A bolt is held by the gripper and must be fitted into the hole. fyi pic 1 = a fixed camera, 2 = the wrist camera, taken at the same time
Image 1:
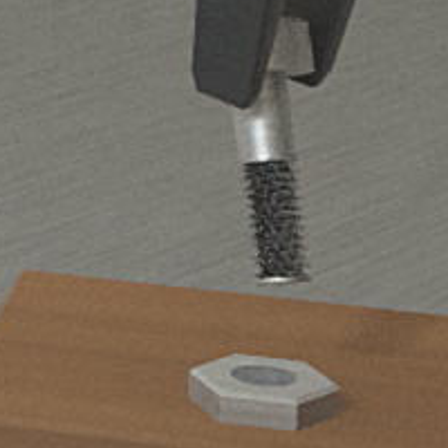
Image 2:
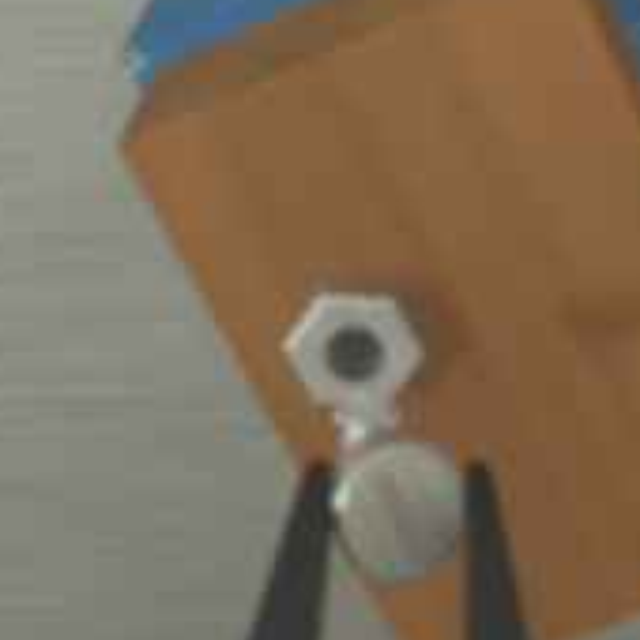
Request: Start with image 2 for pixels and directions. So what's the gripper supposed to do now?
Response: Swing the bolt's rear end 8.5° left and 18.3° to the far side, pivoting on its tip. Shift the bolt 1.6 mm left. Then guide it straight in.
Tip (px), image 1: (283,283)
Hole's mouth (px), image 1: (264,375)
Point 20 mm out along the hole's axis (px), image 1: (273,142)
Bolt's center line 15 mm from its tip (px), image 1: (260,103)
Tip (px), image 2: (366,415)
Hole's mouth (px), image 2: (354,355)
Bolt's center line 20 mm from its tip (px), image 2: (399,506)
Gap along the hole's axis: 7.8 mm
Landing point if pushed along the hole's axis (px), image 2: (371,361)
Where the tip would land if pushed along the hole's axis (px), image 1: (280,373)
